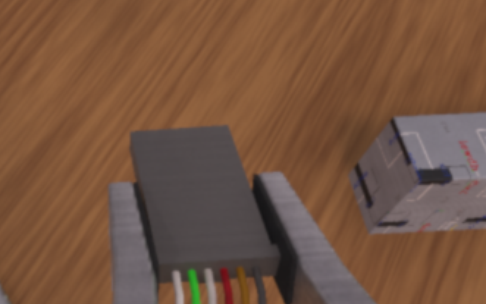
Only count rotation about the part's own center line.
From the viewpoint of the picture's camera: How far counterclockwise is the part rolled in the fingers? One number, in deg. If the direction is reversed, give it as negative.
0.0
